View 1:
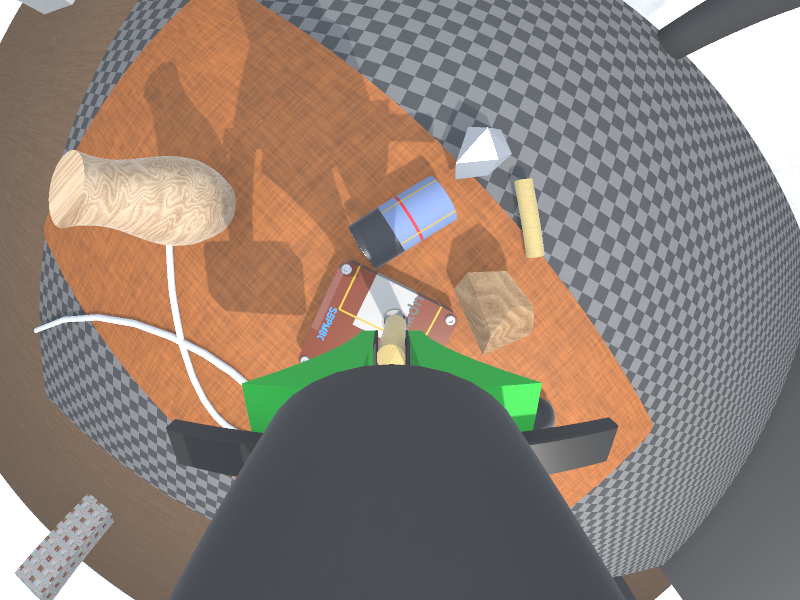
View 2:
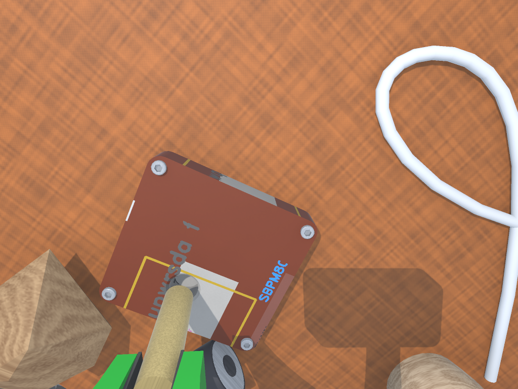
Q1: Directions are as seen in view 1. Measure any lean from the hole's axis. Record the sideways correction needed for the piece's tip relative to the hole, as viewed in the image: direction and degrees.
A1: Left, 3.1°
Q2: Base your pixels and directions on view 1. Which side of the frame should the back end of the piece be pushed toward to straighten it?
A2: Right
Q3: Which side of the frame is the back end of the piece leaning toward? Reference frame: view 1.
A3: Left
